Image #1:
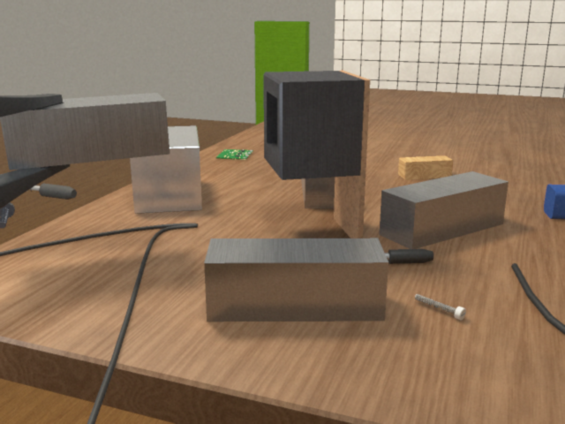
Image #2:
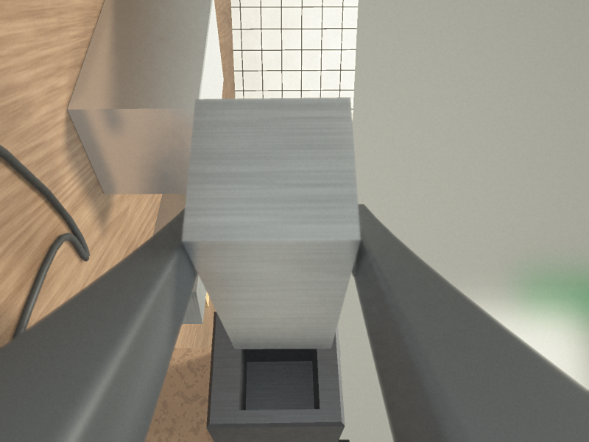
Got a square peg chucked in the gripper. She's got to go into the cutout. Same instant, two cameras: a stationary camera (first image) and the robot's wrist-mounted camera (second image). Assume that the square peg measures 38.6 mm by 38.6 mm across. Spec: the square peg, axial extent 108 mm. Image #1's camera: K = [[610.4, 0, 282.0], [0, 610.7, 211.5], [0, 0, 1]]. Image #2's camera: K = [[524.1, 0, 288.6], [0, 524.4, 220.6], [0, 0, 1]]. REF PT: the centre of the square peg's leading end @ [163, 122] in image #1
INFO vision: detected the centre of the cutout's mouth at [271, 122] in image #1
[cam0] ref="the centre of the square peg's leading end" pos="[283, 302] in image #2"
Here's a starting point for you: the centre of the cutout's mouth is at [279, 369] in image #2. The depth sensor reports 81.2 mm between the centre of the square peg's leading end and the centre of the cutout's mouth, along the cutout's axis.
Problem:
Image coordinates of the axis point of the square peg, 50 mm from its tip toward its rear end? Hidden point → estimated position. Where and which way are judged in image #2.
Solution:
[279, 257]

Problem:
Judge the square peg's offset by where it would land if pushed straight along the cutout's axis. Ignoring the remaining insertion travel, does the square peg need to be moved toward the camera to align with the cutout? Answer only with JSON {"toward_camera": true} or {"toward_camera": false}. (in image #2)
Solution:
{"toward_camera": true}

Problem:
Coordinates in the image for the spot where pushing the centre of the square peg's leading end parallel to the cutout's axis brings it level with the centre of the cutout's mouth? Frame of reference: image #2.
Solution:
[283, 363]

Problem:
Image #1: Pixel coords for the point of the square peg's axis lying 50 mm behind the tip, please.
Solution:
[93, 128]

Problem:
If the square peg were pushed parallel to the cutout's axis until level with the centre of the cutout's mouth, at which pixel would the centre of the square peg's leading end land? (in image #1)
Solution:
[271, 118]

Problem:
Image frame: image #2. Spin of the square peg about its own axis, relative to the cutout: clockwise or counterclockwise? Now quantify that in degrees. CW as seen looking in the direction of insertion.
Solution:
Clockwise, 1°

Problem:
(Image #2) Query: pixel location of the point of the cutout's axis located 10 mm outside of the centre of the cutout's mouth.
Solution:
[279, 363]

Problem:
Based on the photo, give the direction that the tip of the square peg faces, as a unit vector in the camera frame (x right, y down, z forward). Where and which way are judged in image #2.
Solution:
[0.01, 0.44, 0.90]

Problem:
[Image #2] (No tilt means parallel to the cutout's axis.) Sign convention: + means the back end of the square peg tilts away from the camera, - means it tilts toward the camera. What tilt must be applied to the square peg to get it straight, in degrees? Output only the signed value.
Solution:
+7

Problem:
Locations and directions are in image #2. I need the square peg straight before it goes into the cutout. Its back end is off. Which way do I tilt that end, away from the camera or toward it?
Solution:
Away from the camera.

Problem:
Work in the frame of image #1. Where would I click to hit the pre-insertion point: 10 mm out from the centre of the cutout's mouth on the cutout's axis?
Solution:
[259, 122]

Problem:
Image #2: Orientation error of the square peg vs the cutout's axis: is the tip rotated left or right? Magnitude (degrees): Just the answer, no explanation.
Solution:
Right, 1°
